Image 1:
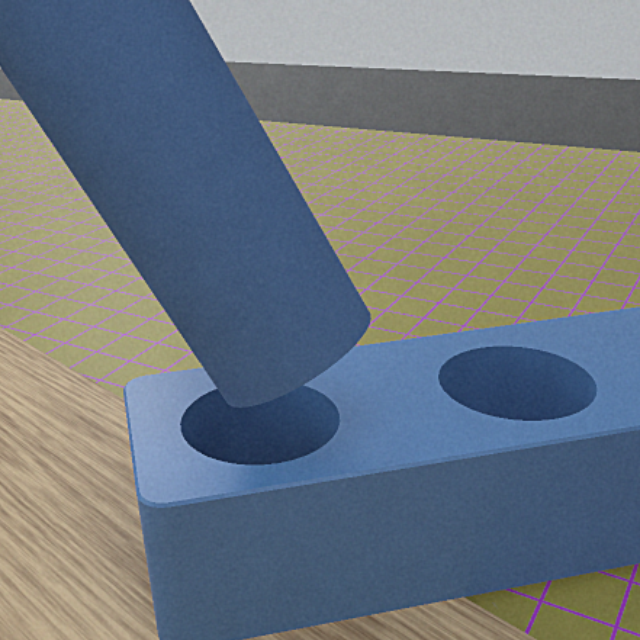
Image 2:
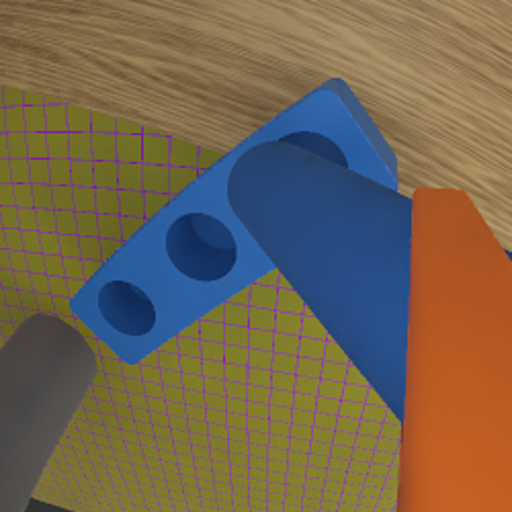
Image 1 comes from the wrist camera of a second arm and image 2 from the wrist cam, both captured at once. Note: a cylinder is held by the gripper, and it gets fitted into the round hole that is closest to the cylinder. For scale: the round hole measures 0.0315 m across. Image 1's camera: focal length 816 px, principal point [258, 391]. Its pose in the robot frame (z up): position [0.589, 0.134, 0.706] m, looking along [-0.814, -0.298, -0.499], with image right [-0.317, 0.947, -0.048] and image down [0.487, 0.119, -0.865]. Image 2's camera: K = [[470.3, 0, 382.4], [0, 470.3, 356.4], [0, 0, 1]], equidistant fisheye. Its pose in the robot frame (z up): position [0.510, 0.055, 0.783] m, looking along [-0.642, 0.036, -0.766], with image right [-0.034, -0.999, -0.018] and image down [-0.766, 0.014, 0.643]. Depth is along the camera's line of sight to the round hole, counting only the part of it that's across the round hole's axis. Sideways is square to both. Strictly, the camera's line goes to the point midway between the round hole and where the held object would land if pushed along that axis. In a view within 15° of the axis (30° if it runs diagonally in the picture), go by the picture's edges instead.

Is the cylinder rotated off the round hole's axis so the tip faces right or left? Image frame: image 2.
Left
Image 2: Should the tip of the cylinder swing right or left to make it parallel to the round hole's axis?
Right
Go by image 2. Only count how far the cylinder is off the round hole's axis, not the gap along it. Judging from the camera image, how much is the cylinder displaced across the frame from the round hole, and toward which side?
7 mm toward the left
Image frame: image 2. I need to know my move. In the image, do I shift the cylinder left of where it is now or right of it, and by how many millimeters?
Right of it, 7 mm
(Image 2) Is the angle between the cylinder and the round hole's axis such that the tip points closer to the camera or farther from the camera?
Farther
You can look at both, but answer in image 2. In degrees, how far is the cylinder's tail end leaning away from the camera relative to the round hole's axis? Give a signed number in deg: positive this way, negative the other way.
-20
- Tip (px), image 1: [296, 355]
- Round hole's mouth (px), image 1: [259, 418]
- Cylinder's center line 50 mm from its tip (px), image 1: [142, 109]
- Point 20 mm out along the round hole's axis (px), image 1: [254, 327]
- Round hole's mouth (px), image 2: [305, 173]
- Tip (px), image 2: [272, 186]
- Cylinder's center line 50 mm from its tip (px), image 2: [330, 231]
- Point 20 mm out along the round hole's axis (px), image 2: [294, 192]
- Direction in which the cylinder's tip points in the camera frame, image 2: [-0.47, -0.52, 0.71]
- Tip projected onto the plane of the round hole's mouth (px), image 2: [282, 171]
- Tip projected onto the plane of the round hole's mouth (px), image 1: [298, 427]
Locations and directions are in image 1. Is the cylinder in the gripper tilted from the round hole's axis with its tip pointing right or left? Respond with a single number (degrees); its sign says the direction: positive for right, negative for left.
29
